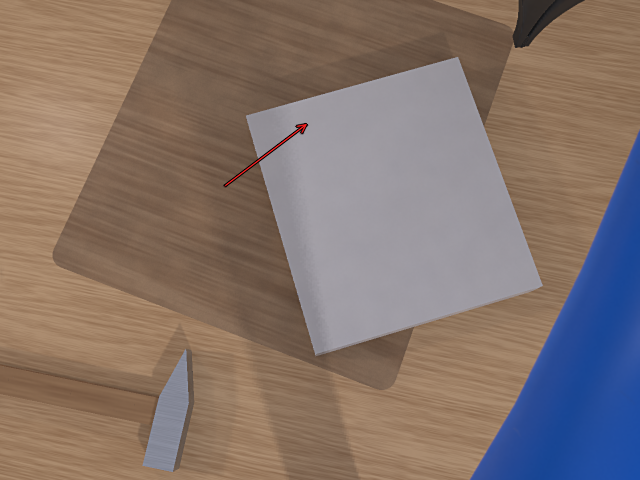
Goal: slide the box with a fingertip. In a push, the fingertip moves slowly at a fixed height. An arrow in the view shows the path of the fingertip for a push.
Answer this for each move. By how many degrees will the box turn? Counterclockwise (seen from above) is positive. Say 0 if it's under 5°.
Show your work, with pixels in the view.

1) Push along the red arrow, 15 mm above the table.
Center of mass: [388, 203]
Path: [225, 185] to [305, 124]
Looking along the push, its line passes 101 mm left of the center of mass.
Pushing on the left turns it clockwise.
Answer: -20
